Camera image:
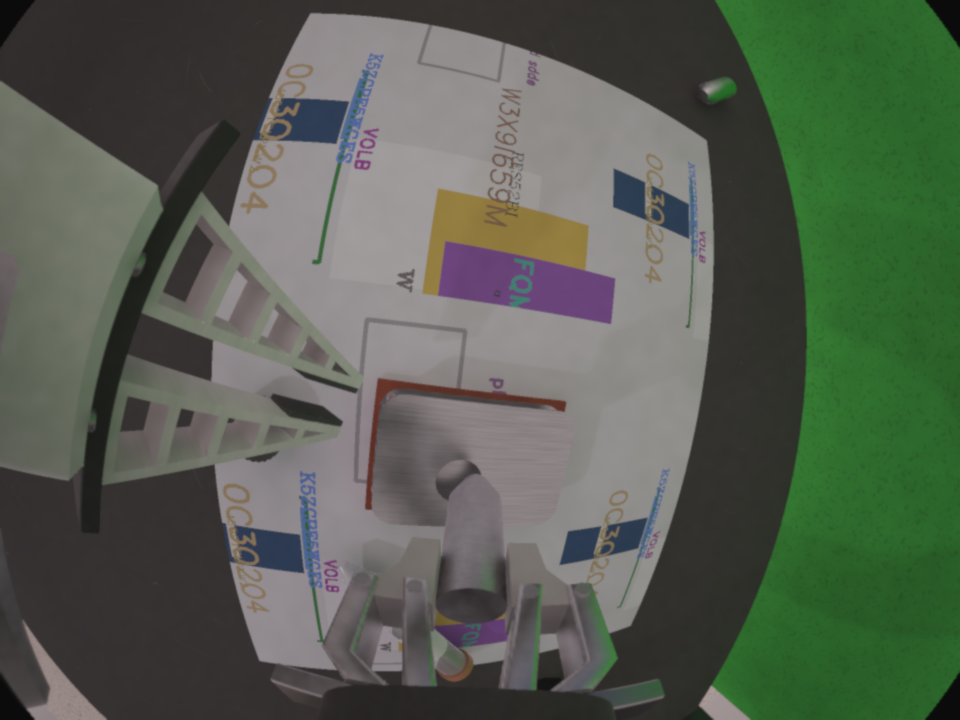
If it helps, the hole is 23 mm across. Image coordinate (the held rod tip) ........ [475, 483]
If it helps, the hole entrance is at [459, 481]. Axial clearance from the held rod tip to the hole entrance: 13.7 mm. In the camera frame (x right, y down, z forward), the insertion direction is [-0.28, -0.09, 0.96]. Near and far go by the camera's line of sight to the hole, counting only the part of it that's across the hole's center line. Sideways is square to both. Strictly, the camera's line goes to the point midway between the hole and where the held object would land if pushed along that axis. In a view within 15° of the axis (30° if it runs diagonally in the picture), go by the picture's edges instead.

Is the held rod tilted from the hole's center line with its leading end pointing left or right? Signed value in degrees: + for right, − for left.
21

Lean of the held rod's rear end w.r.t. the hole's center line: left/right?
Left

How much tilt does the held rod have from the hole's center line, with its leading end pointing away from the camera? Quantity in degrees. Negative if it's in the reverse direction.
-4

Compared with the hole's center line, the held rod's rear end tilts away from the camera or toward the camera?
Away

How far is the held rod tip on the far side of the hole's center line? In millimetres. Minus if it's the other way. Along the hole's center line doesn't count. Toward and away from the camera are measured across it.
-2.2

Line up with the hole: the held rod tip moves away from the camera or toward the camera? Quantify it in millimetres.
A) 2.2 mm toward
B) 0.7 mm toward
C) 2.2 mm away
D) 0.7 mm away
C
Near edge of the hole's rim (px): [447, 463]
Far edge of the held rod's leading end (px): [481, 491]
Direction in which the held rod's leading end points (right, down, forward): [0.01, -0.31, 0.95]
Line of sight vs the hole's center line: 28°
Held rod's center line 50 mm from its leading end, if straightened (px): [517, 544]
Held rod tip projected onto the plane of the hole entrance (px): [468, 471]
